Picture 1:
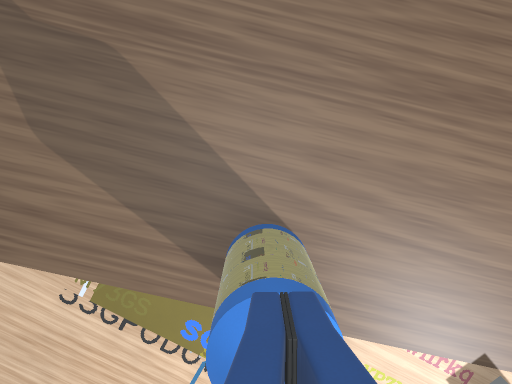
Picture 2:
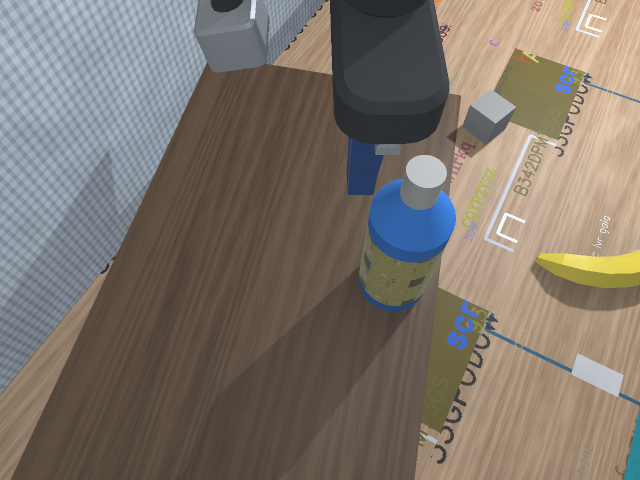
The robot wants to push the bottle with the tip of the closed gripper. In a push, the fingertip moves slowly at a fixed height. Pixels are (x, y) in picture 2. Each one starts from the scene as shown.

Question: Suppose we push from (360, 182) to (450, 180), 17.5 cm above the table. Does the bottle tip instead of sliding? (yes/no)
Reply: yes

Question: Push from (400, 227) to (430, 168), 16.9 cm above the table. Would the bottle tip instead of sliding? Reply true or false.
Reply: true
